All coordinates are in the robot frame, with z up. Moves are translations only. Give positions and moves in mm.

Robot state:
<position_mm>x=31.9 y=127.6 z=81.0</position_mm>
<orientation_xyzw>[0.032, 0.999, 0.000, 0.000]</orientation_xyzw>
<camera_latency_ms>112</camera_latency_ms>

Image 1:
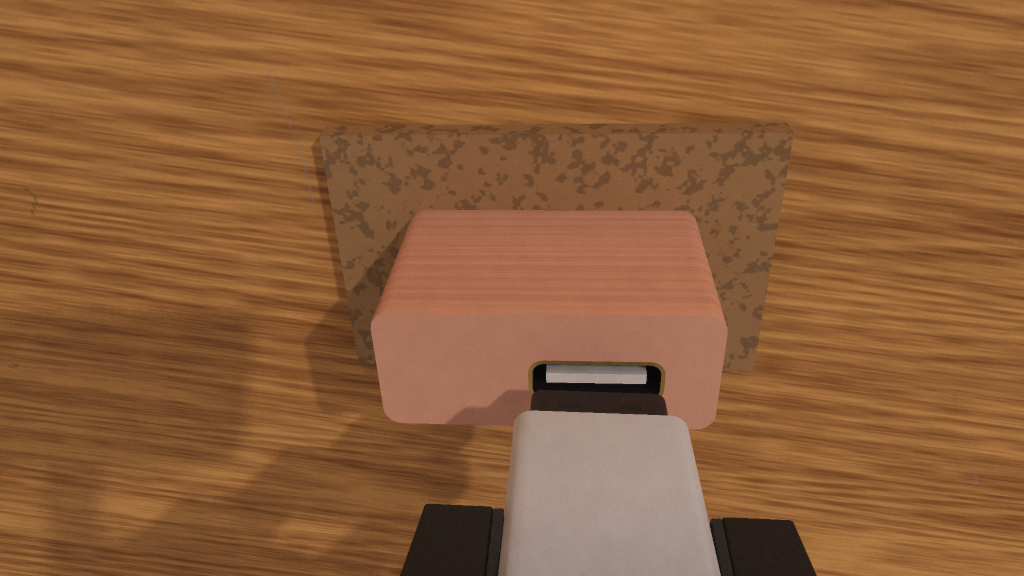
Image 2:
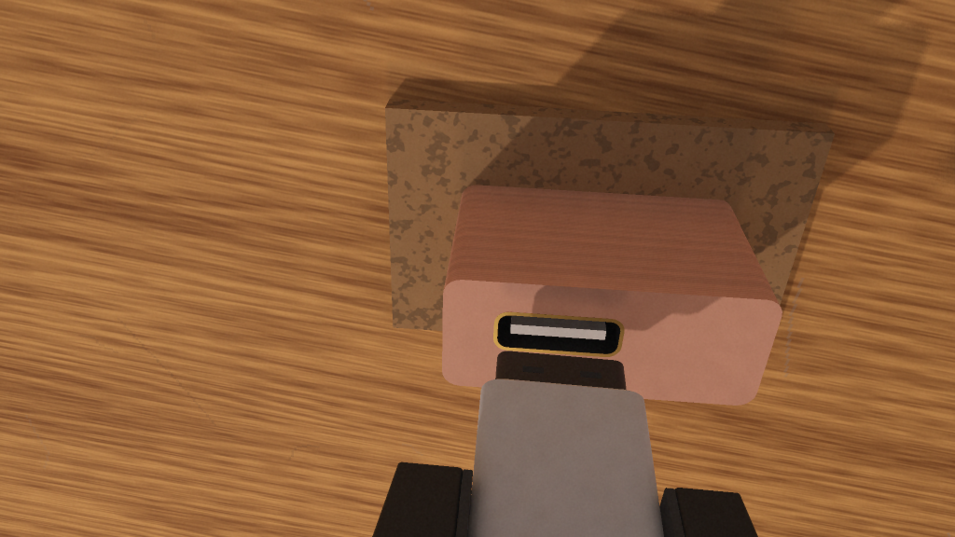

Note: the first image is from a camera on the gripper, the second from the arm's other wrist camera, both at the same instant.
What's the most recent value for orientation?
[0.032, 0.999, 0.000, 0.000]

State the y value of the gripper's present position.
127.6

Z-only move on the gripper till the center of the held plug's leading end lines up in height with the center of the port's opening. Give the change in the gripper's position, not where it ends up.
x=0.0 y=0.0 z=-8.4
